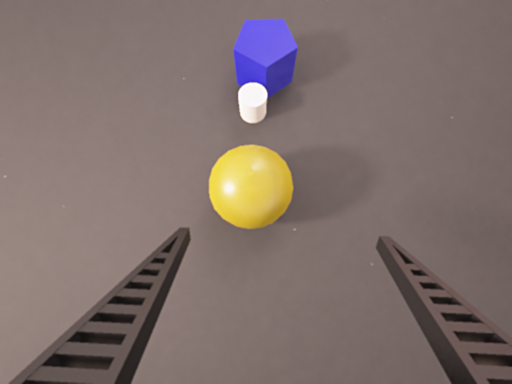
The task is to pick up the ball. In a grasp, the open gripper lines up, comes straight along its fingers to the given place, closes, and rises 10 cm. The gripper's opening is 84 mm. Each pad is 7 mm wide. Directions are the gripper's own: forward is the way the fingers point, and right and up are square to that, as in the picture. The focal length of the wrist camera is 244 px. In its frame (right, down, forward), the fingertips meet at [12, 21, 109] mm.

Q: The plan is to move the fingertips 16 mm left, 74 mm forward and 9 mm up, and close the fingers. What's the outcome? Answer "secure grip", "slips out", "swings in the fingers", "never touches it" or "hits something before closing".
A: slips out
